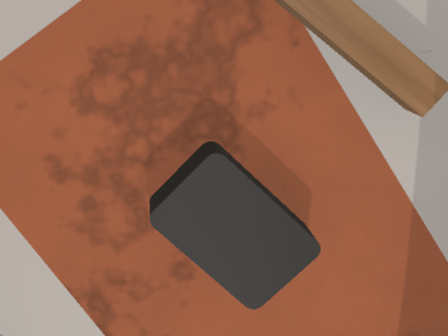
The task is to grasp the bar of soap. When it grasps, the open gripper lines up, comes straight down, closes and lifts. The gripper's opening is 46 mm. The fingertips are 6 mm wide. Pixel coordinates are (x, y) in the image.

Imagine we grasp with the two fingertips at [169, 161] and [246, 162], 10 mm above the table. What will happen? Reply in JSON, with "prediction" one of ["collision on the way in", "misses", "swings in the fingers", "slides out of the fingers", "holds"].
{"prediction": "slides out of the fingers"}
